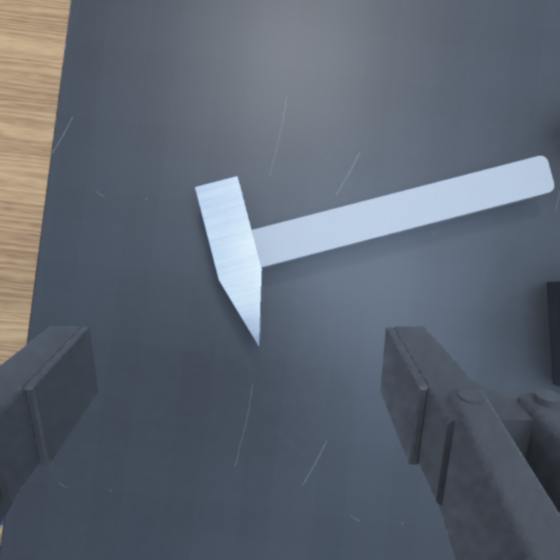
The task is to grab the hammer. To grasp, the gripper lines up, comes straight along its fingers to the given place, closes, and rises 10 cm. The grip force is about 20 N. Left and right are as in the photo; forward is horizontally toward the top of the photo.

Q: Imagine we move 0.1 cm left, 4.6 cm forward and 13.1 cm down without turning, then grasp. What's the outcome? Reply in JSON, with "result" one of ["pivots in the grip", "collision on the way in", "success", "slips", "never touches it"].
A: {"result": "collision on the way in"}

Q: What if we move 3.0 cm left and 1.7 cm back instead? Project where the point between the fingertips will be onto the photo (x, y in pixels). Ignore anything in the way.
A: (131, 418)

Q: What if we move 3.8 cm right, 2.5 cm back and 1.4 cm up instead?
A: (387, 467)
